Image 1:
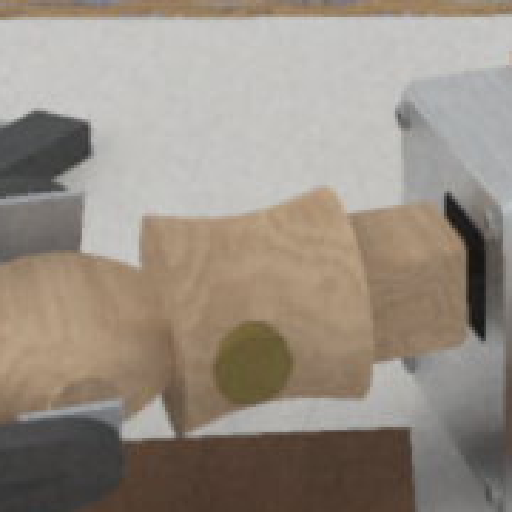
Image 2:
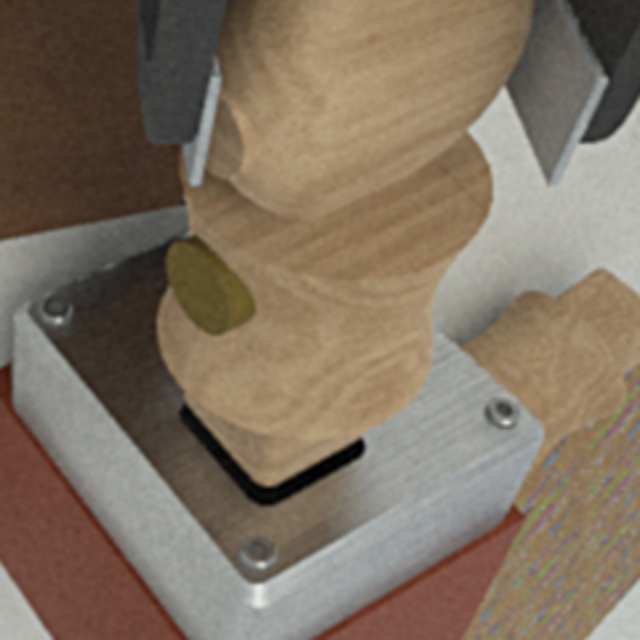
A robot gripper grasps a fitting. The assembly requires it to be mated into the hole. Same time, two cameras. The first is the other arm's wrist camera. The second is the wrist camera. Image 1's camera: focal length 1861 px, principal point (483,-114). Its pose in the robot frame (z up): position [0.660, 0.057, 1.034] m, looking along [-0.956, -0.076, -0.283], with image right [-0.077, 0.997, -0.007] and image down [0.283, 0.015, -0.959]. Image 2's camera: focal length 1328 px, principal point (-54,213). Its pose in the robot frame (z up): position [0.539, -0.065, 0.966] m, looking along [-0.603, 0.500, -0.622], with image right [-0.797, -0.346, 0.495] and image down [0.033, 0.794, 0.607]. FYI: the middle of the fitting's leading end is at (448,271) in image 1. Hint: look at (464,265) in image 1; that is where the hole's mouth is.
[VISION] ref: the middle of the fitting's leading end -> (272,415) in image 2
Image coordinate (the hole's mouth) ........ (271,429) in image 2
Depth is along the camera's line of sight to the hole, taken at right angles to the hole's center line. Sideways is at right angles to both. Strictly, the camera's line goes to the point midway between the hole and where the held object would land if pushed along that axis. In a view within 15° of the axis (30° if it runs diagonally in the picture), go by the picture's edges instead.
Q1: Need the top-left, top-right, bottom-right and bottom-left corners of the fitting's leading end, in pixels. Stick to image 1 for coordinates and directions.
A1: (429,198), (466,245), (467,346), (431,295)

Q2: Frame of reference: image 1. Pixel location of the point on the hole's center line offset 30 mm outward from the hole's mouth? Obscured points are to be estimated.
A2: (279,299)

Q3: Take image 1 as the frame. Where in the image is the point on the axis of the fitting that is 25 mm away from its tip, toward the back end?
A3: (294,299)

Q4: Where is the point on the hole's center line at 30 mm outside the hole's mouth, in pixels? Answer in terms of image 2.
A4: (309,281)

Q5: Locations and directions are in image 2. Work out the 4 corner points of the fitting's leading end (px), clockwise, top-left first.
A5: (181,396), (281,346), (366,433), (263,490)

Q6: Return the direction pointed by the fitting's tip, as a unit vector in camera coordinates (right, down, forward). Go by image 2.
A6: [0.02, 0.71, 0.71]

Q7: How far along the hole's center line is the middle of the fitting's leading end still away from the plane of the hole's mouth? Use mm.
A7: 3 mm

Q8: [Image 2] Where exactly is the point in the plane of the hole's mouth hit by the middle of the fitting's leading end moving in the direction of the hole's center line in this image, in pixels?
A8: (269,427)

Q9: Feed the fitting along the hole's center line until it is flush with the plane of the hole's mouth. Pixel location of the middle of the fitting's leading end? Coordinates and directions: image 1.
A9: (464,268)

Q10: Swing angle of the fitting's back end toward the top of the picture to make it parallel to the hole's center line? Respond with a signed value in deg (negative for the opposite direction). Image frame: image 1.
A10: 0

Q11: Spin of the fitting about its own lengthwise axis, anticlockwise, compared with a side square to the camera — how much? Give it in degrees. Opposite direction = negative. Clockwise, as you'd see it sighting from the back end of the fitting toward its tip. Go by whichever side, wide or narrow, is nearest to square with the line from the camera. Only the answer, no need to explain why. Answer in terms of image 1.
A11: -29

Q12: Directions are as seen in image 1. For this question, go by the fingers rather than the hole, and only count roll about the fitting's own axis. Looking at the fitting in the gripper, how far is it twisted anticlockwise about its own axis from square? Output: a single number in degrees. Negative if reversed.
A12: 30
